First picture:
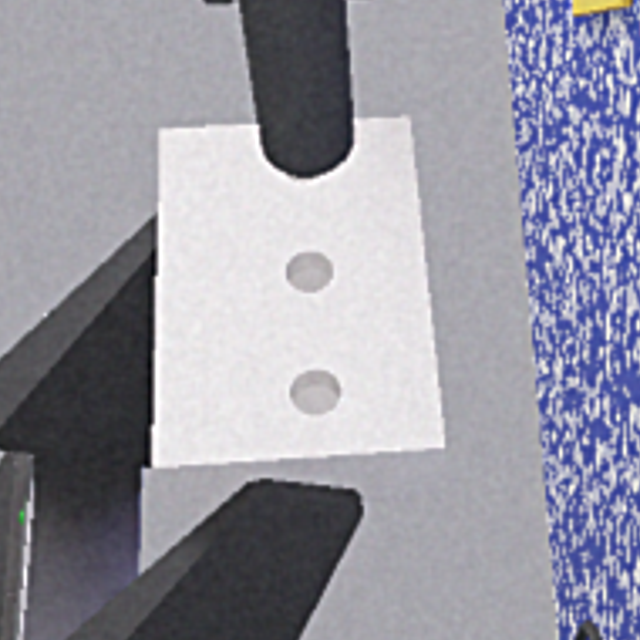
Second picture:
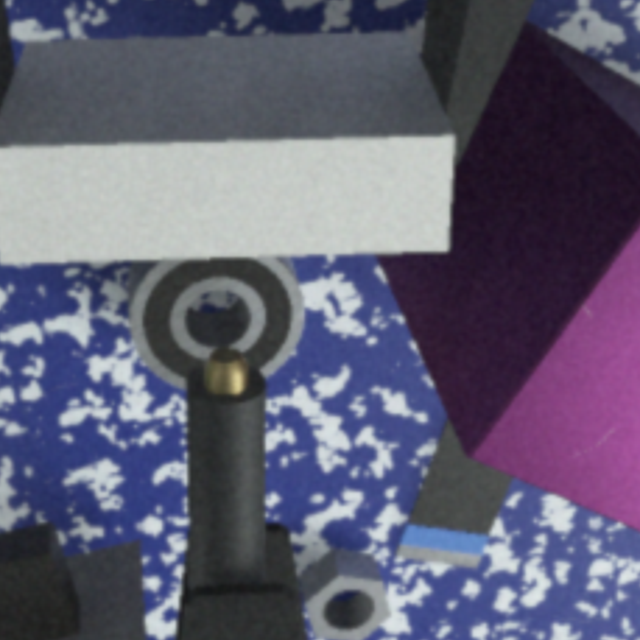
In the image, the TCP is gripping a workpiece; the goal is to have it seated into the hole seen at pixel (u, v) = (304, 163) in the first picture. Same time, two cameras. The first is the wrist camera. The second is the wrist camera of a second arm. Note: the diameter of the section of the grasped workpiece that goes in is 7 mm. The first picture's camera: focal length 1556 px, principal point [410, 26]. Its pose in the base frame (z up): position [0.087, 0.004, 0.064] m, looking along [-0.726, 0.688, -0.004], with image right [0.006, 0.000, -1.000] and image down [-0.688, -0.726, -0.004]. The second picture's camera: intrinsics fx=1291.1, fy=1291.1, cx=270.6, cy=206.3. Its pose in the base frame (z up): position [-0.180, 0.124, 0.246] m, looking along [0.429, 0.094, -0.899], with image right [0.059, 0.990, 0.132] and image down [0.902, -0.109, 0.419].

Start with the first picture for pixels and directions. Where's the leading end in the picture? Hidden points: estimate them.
[309, 159]

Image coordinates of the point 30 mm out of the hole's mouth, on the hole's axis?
[299, 39]

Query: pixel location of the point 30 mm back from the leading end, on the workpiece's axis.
[294, 16]

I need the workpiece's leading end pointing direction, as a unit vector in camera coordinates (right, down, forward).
[0.01, 0.63, 0.77]

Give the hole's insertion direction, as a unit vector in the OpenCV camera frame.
[-0.03, 0.65, 0.76]

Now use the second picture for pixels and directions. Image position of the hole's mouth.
[365, 178]

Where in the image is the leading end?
[225, 355]

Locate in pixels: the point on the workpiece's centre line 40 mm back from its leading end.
[226, 564]

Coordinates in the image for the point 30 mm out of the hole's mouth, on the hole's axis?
[360, 355]

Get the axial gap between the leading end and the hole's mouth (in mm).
29.5 mm

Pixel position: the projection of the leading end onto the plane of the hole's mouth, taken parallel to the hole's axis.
[220, 180]

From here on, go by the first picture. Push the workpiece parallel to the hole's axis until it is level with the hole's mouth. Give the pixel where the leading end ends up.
[314, 277]

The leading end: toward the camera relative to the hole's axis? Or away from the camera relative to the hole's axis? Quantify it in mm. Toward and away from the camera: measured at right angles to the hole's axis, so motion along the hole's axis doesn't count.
Toward, 20.6 mm

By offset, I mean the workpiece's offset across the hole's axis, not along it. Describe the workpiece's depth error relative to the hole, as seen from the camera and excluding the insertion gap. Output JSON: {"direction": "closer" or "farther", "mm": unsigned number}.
{"direction": "closer", "mm": 20.6}

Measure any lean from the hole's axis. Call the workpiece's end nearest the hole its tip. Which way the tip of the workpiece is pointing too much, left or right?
It points too much to the right.

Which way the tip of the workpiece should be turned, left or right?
It should be turned to the left.

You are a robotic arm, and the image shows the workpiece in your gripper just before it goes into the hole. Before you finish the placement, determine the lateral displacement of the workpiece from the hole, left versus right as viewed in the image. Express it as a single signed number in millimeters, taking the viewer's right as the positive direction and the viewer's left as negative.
+0.8 mm

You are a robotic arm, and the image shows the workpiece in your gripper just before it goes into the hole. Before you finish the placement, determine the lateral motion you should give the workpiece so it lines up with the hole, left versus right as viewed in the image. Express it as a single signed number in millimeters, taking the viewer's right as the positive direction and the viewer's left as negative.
-0.8 mm

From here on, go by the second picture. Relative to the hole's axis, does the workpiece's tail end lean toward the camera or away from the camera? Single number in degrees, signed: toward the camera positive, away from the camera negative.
2

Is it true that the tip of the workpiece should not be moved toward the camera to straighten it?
No
